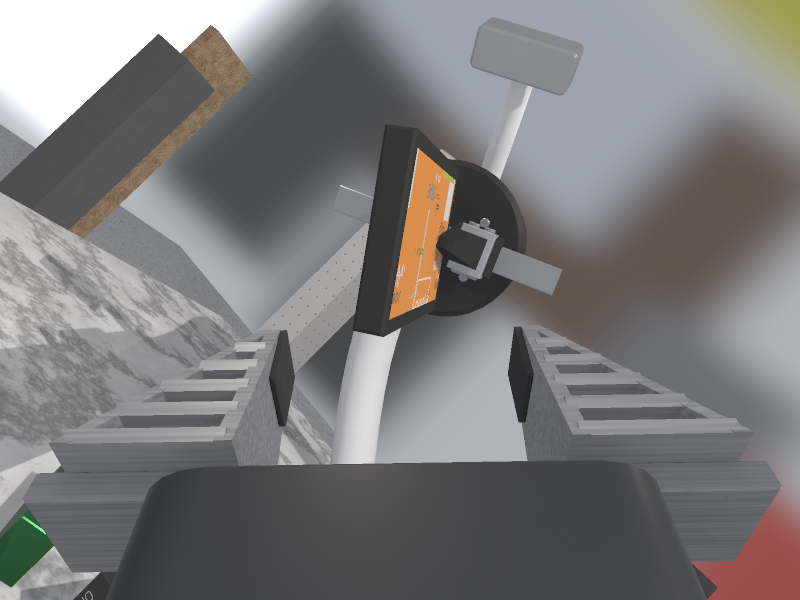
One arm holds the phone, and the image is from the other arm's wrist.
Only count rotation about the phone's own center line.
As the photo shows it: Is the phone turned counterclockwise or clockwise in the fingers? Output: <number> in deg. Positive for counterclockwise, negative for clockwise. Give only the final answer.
+11
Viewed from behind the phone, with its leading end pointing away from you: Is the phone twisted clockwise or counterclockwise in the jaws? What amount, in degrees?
11° clockwise
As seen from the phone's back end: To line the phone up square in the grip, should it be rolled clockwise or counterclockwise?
counterclockwise
